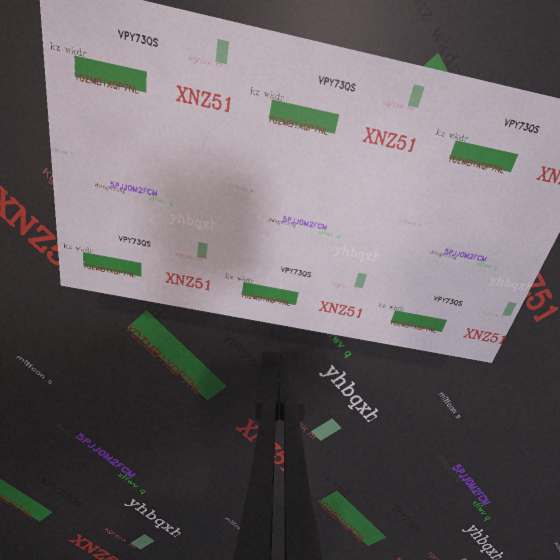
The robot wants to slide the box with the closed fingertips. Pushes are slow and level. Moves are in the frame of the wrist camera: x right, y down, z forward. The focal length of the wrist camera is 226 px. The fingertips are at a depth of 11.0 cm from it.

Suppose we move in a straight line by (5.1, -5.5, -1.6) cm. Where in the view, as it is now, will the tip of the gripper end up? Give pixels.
(403, 240)

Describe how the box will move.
It slides, and turns counterclockwise by about 30° (seen from above).

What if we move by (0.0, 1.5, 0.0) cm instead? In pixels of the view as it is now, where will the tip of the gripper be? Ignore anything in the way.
(280, 390)
